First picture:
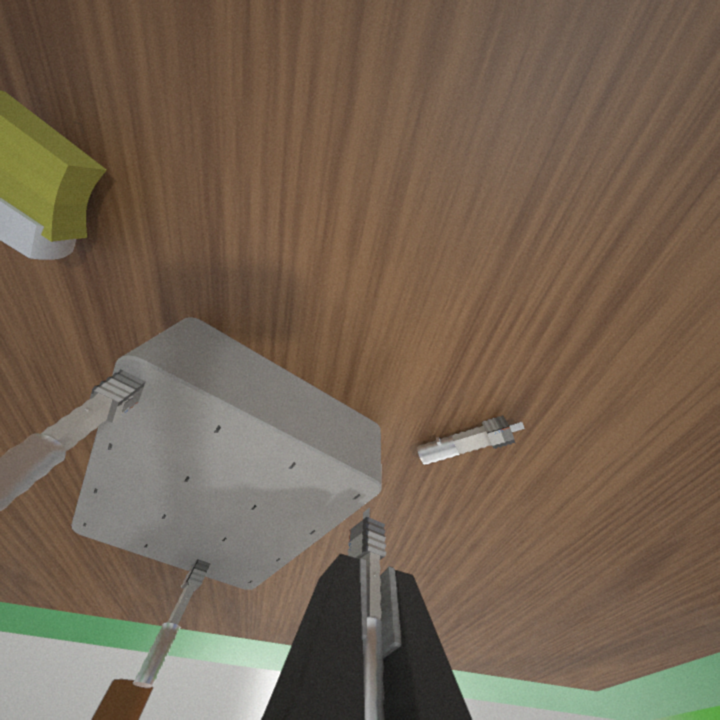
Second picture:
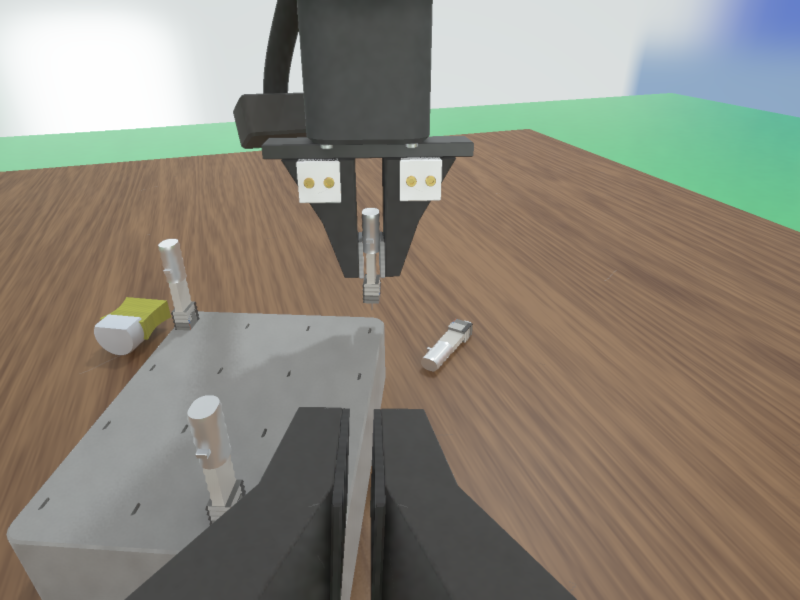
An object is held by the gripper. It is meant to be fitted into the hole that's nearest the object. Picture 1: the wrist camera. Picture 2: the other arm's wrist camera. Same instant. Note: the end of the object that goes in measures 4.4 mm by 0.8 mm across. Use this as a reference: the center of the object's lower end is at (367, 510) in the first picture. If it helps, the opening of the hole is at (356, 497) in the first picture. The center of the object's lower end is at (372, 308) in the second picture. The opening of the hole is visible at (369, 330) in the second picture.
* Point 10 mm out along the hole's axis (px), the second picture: (369, 312)
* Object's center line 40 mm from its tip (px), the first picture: (364, 670)
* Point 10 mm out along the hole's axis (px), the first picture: (355, 521)

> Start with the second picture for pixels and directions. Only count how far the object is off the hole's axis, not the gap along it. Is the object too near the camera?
No

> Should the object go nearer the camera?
Yes
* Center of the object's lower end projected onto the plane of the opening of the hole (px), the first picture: (367, 489)
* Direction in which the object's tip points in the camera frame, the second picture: [-0.01, 0.87, 0.49]

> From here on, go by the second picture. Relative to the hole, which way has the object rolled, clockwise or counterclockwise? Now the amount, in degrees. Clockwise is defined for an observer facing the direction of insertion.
Can't tell exactly from this view: probably between 26.0° clockwise and 7.0° counterclockwise. I'd look again from closer, or from another side.
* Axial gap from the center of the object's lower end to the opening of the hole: 8 mm
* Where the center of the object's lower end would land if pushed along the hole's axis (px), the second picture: (372, 323)
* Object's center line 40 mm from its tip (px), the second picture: (370, 231)

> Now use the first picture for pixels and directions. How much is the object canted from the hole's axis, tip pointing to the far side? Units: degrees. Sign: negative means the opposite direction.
-0.5

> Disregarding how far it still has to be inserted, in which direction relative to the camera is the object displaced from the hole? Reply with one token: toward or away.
toward

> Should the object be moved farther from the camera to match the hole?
Yes

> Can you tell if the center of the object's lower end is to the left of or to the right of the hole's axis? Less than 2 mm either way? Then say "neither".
Right
